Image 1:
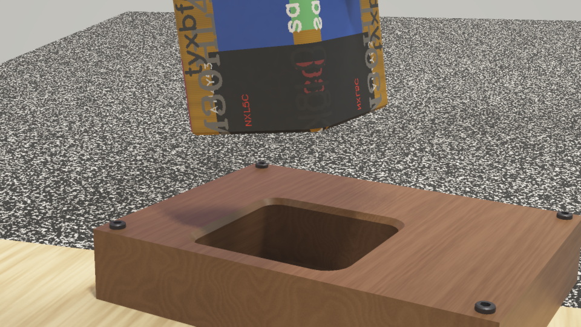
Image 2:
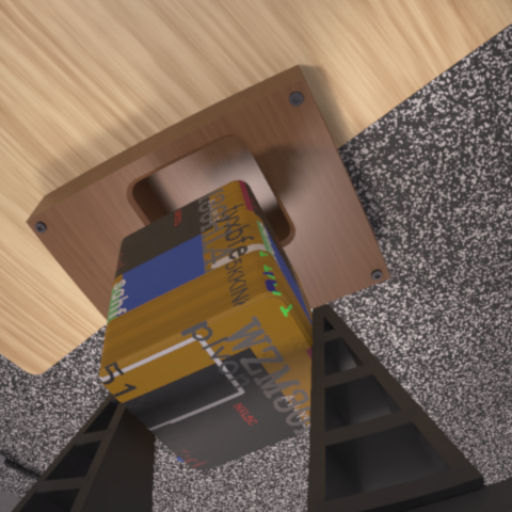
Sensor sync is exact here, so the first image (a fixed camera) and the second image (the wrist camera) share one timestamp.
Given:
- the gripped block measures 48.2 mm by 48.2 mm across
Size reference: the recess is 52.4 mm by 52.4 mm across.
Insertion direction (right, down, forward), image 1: [-0.02, 0.97, 0.26]

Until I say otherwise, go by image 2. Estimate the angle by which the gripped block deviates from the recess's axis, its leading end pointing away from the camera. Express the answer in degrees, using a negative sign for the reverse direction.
+5

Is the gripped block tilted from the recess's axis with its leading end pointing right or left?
Left

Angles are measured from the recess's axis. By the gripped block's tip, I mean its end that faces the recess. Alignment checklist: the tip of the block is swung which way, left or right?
left
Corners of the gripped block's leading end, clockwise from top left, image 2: (119, 241), (242, 177), (298, 281), (188, 333)
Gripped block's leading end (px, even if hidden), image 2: (212, 262)
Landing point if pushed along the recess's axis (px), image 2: (218, 210)
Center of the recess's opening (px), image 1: (299, 229)
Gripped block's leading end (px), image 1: (292, 120)
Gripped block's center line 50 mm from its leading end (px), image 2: (225, 361)

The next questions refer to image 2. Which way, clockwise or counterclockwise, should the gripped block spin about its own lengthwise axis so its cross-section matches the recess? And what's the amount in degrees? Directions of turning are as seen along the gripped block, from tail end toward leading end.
Counterclockwise, 1 deg

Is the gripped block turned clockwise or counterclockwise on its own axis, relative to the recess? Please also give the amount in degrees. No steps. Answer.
Clockwise, 1 deg
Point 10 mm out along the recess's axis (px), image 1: (299, 200)
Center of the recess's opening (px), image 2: (211, 214)
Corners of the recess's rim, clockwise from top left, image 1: (186, 238), (271, 197), (404, 222), (334, 271)

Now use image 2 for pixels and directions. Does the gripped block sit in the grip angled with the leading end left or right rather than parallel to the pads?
Left

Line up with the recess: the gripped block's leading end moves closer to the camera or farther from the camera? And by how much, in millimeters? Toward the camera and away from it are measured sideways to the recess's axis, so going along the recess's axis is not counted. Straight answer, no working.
Farther, 2 mm

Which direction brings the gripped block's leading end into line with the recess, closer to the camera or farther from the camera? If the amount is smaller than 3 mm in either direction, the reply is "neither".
neither
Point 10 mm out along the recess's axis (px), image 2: (209, 226)
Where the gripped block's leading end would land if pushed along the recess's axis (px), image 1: (290, 228)
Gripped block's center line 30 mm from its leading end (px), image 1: (280, 25)

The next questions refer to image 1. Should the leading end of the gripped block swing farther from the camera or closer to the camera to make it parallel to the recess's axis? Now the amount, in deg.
Farther, 4 deg

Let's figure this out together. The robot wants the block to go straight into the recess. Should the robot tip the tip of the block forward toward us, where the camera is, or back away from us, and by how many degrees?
Back away from us, 4 degrees.
